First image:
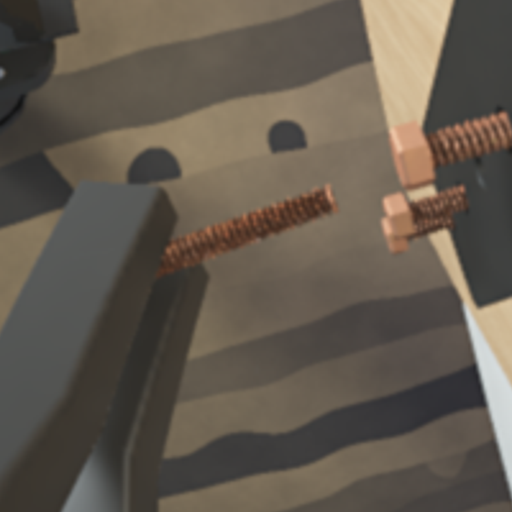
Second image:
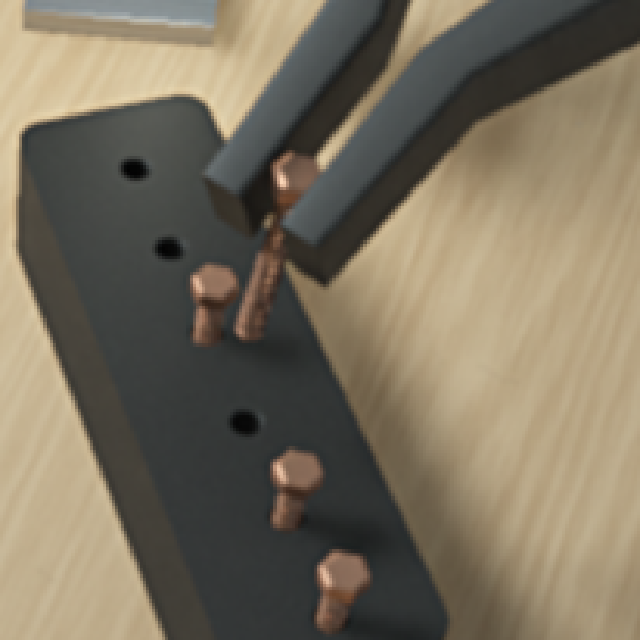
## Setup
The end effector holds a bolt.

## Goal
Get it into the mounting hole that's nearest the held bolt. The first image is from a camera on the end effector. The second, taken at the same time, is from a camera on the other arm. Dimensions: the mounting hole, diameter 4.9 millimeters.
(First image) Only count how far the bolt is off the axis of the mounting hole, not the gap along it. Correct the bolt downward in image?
Yes

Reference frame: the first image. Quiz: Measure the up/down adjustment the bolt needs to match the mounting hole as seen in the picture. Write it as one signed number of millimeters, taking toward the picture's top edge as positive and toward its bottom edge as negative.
-2 mm

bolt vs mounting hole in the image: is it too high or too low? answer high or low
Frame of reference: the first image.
high

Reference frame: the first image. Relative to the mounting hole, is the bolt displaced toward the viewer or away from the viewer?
Toward the viewer

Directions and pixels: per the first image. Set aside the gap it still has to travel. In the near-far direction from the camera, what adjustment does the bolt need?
Move it farther from the camera.

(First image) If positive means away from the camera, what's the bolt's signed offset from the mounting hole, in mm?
-2 mm

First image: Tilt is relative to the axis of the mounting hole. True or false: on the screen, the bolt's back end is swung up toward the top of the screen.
False

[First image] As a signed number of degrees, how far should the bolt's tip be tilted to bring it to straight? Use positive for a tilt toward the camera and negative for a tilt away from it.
-4°
